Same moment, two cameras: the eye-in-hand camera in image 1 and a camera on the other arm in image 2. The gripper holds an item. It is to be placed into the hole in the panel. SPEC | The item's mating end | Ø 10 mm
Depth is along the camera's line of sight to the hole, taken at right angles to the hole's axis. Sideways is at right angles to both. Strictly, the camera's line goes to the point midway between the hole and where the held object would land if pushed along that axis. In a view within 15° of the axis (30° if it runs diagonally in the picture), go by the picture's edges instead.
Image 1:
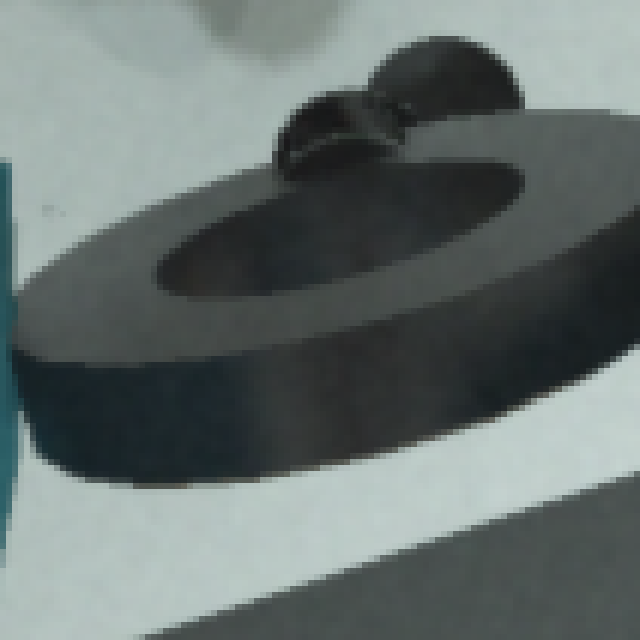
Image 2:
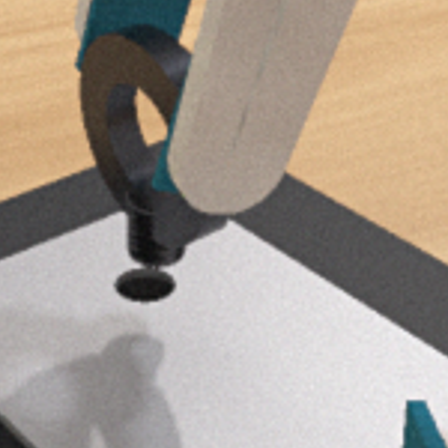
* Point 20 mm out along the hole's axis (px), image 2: (142, 184)
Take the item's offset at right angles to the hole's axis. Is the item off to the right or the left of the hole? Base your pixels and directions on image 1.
It's off to the left.
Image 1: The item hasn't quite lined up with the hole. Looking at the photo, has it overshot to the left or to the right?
It has overshot to the left.
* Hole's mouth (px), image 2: (145, 284)
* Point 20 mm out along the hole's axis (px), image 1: (490, 213)
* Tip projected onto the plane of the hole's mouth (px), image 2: (158, 305)
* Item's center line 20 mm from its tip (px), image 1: (354, 266)
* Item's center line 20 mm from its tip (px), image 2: (155, 151)
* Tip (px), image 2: (156, 250)
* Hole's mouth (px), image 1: (442, 121)
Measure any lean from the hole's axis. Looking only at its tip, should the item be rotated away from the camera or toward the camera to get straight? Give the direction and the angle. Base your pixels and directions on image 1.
Toward the camera, 4°
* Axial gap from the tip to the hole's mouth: 11.0 mm
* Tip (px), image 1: (353, 169)
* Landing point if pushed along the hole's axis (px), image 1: (335, 121)
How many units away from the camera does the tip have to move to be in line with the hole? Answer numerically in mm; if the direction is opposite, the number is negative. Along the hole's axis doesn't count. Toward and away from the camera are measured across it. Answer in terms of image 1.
+2.9
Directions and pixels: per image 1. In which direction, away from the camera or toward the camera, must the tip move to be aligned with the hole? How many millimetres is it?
2.9 mm away
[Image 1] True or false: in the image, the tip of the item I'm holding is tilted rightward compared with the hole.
True
